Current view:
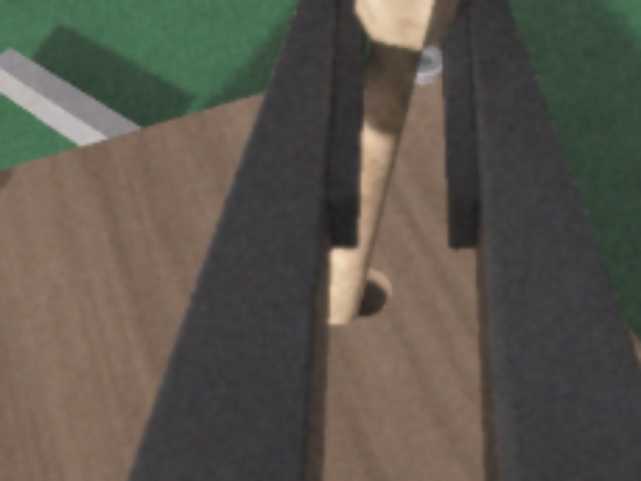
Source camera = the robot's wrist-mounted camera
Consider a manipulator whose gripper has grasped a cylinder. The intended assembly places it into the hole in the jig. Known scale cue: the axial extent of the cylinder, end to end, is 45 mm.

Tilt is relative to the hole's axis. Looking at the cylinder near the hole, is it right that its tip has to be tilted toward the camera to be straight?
No
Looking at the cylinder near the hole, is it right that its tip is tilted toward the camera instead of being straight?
Yes
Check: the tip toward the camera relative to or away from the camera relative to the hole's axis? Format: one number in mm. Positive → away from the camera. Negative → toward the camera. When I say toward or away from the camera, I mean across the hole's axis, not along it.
-8.0
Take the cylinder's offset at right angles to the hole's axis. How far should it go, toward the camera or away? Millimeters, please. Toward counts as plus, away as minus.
-8.0 mm
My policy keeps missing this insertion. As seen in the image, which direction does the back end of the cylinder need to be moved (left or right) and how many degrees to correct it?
Left, 13 degrees
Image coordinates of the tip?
[336, 308]
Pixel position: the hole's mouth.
[360, 292]
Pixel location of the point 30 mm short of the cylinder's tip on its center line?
[384, 99]
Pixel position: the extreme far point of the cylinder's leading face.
[334, 291]
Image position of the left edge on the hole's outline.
[333, 295]
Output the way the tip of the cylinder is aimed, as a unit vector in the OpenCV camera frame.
[-0.18, 0.78, 0.60]
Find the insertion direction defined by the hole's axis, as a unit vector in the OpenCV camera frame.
[0.04, 0.74, 0.68]
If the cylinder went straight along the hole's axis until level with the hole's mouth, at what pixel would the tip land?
[342, 350]
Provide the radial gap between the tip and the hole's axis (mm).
8.5 mm
